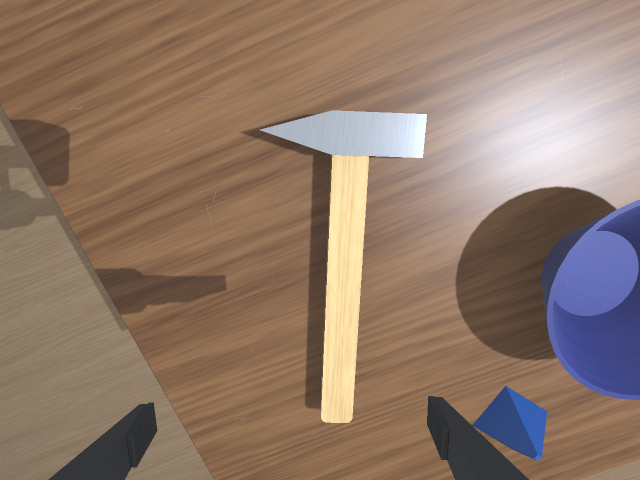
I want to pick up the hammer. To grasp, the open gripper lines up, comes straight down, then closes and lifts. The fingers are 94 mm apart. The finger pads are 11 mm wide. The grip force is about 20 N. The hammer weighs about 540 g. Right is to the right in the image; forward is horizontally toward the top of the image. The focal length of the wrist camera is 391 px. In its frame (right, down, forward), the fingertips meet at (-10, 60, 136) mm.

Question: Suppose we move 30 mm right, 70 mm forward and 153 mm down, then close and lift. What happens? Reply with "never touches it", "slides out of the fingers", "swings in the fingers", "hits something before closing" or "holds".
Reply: holds
